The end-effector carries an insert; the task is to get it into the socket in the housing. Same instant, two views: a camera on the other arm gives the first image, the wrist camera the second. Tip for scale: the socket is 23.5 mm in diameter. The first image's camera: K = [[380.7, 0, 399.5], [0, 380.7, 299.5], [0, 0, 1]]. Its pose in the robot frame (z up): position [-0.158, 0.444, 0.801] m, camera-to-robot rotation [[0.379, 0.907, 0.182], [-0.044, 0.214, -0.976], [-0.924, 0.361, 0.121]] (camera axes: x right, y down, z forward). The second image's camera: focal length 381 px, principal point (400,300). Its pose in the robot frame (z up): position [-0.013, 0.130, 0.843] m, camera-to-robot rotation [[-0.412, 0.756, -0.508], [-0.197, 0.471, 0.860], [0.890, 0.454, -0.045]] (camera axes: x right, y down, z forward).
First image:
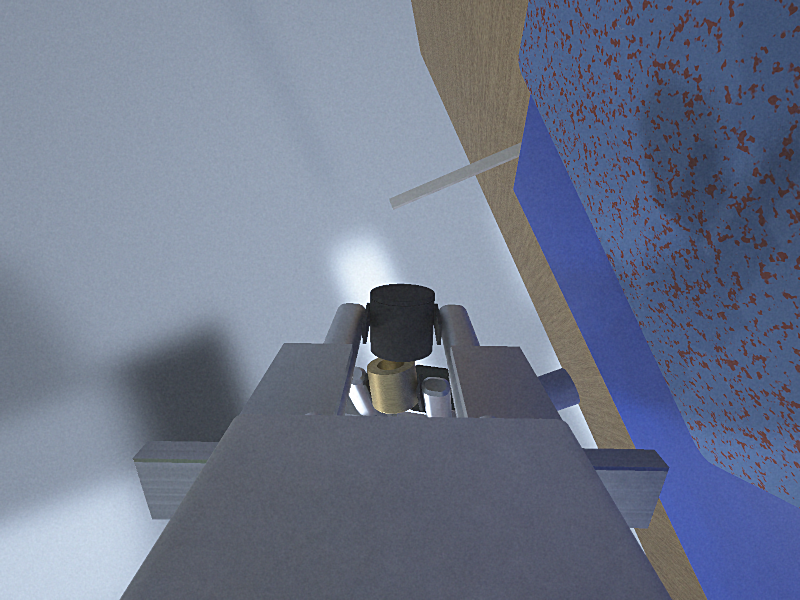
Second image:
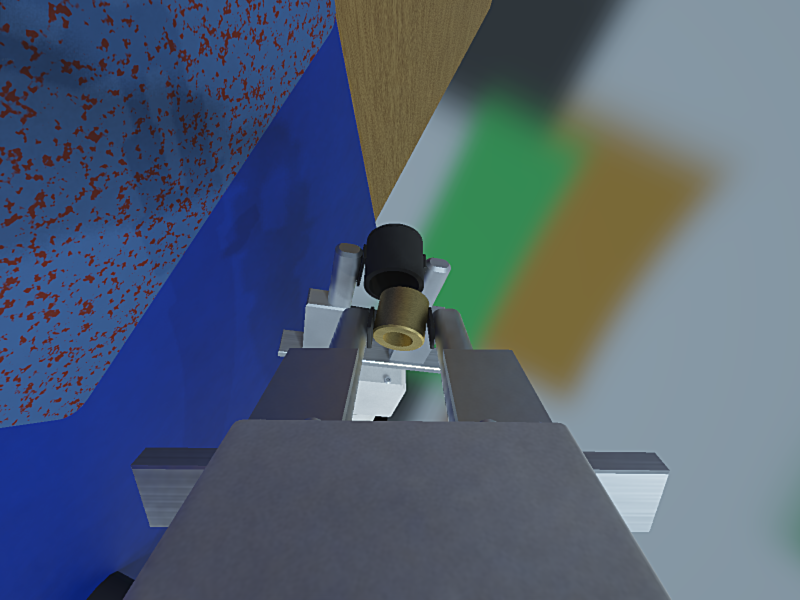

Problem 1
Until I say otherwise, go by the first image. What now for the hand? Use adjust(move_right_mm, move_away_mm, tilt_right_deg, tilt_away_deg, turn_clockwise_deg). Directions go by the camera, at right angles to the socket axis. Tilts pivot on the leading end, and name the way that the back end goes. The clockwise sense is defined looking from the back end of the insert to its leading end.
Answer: adjust(4.8, -1.6, -8, 2, 0)
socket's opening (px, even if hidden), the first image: (401,348)
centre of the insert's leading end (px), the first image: (390,363)
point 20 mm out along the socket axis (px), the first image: (400,387)
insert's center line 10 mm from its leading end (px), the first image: (393,383)
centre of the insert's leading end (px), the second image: (404,301)
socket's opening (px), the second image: (393,286)
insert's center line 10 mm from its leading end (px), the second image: (401,320)
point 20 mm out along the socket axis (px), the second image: (393,323)
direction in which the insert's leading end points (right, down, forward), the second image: [0.16, -0.83, 0.54]
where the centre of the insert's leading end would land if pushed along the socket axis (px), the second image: (404,285)
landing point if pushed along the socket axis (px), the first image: (390,346)
